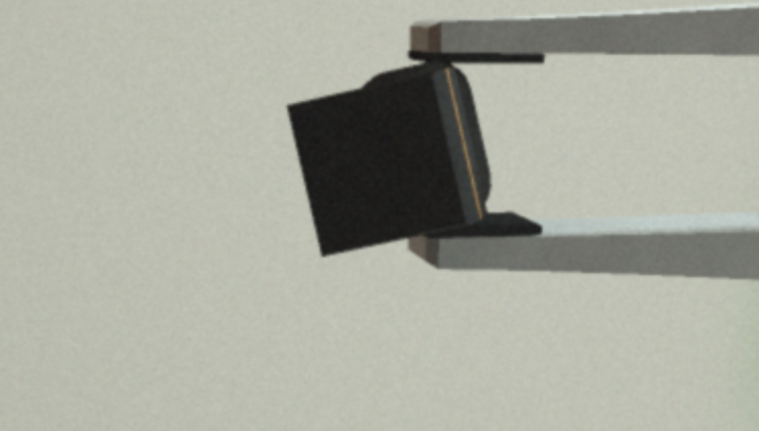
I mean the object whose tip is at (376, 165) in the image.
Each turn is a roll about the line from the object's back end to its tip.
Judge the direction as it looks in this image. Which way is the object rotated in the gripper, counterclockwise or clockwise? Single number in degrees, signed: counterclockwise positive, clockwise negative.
14
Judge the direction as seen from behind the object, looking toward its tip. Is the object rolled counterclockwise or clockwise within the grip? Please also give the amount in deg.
clockwise, 14°
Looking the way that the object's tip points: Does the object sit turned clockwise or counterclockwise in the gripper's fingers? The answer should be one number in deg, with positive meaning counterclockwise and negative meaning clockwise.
-14
